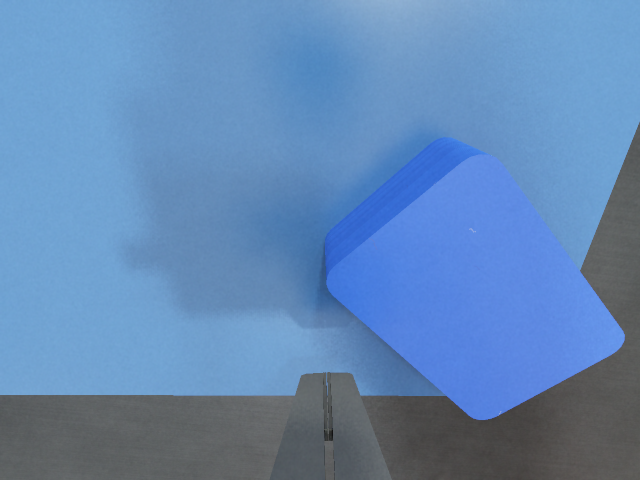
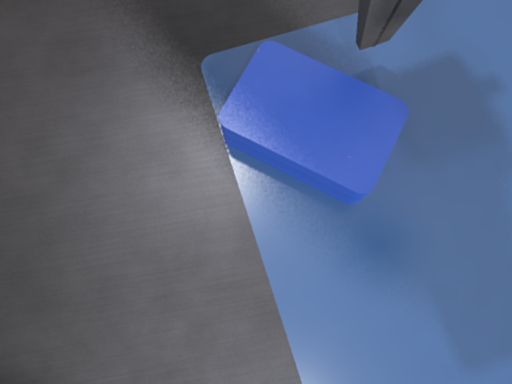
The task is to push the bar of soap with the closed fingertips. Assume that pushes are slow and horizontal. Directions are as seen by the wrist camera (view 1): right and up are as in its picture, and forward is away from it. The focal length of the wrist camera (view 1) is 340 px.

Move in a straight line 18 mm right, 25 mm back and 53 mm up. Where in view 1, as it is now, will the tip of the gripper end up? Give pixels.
[398, 212]

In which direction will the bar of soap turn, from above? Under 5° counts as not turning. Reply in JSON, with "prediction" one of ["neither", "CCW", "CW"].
{"prediction": "CW"}
